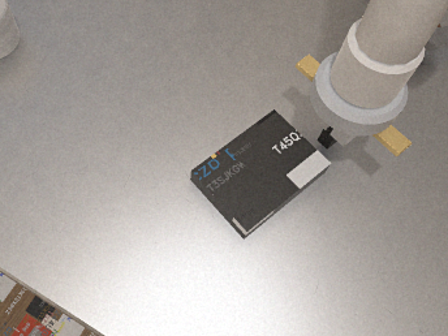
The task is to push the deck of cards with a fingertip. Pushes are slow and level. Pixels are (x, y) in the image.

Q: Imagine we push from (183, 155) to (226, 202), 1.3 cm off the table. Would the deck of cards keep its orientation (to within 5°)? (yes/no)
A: no
